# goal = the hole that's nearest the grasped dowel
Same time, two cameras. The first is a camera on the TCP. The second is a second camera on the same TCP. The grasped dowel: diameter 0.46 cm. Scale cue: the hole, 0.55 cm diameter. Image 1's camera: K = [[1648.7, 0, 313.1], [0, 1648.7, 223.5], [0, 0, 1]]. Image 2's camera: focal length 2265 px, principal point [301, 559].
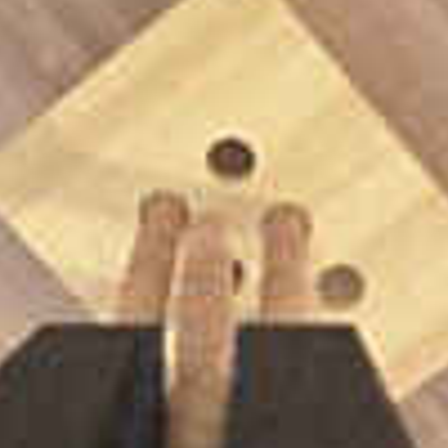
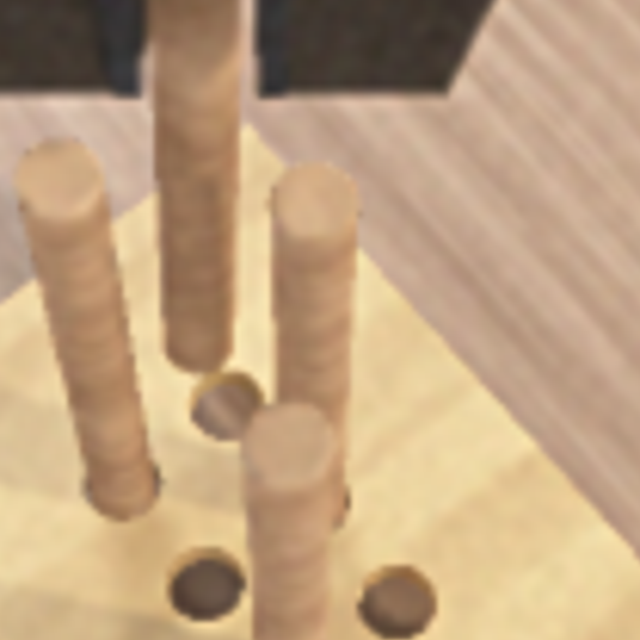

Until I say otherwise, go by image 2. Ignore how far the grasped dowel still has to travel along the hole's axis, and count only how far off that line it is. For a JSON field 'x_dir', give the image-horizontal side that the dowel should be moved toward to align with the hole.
right
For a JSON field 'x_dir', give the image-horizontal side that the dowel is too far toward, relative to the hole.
left
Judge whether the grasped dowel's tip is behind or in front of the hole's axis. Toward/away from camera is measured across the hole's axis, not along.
in front
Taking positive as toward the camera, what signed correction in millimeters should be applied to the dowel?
-1.9 mm
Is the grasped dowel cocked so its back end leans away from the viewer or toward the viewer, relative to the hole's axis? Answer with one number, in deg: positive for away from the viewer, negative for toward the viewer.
1
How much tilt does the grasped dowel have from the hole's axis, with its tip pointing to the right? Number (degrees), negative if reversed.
-2
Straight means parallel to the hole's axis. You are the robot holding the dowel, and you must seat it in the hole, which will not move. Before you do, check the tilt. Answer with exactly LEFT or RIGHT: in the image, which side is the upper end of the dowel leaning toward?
RIGHT
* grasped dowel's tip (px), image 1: [210, 230]
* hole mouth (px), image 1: [230, 162]
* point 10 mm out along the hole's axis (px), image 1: [225, 194]
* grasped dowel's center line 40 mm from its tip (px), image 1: [199, 414]
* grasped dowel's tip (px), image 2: [198, 343]
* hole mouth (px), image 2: [227, 404]
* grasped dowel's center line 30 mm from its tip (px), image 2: [196, 90]
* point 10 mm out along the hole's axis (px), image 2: [222, 345]
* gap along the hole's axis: 14.8 mm
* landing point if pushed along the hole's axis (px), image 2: [207, 432]
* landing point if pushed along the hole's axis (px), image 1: [218, 180]
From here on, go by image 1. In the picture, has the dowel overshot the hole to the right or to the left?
It has overshot to the left.
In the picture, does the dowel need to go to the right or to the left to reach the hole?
It needs to go to the right.
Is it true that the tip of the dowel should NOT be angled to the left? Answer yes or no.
yes
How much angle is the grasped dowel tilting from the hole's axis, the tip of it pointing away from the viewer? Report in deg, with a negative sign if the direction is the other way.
1
